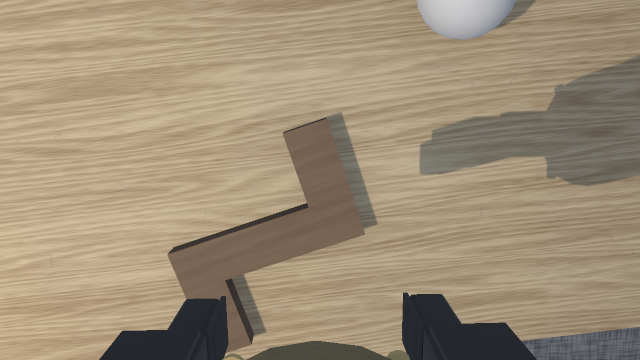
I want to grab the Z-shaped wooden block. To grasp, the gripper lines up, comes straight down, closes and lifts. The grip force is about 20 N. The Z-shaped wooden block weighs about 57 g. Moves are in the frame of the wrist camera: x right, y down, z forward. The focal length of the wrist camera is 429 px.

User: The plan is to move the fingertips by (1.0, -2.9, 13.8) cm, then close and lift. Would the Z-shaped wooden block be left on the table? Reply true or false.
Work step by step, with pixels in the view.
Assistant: Open fingertips: (286, 209) and (377, 208)
Their height above the table: 0.8 cm
Way in: a finger hits the Z-shaped wooden block at (284, 215).
Answer: true

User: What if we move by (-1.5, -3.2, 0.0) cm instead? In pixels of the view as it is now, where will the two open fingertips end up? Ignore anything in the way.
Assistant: (184, 229) and (359, 226)

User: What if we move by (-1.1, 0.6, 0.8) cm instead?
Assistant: (202, 330) and (368, 326)

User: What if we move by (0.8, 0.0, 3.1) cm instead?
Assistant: (262, 295) and (407, 292)

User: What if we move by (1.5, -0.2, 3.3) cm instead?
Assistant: (280, 290) and (423, 287)
